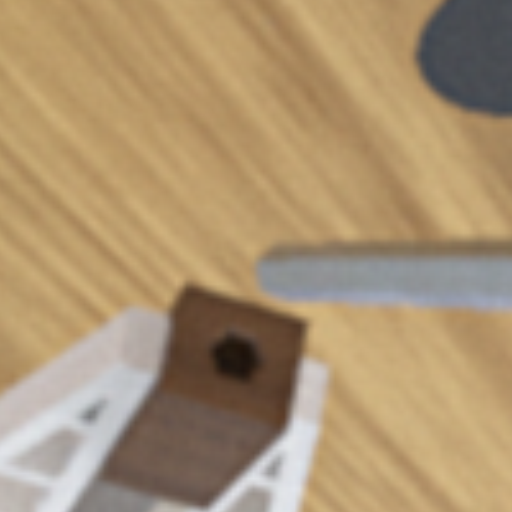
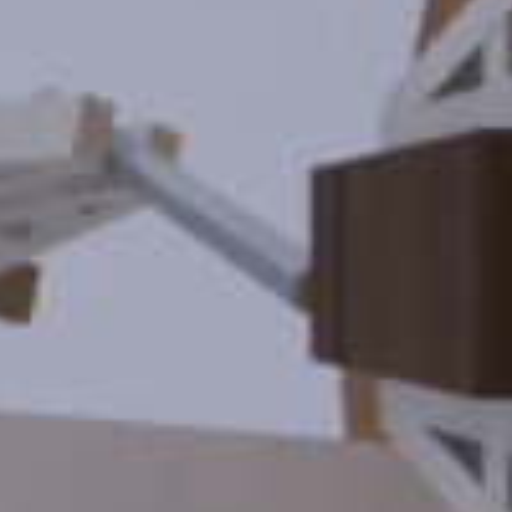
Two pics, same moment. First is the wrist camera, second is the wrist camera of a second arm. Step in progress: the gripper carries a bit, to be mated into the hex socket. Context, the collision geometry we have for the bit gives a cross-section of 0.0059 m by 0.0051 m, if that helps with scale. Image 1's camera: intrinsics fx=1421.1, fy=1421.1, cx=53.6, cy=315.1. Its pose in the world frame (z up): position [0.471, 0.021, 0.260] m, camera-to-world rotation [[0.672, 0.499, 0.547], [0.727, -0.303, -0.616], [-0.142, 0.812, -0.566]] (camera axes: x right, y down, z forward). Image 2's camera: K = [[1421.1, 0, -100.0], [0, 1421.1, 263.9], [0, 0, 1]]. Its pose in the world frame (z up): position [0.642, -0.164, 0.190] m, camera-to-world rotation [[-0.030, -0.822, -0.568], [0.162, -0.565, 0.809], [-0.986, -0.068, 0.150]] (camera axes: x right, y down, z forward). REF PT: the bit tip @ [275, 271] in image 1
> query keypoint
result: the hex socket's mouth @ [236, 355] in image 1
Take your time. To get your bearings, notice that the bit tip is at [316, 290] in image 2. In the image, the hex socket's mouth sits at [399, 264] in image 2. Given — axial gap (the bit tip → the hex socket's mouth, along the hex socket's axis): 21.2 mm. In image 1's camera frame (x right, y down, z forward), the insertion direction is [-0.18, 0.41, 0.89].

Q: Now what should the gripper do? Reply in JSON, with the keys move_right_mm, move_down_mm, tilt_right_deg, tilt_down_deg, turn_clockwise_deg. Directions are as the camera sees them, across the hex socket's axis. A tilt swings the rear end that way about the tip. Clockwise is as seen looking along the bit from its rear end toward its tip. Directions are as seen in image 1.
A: {"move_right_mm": 2.5, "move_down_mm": 0.2, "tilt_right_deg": -17, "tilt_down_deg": -24, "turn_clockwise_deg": -2}
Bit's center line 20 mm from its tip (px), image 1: [407, 273]
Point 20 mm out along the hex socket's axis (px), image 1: [295, 280]
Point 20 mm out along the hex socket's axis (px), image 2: [324, 264]
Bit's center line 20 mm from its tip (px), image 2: [209, 217]
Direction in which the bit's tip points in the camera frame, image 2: [0.32, 0.38, -0.87]
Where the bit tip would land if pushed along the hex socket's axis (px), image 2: [394, 294]
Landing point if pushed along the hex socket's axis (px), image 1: [216, 351]
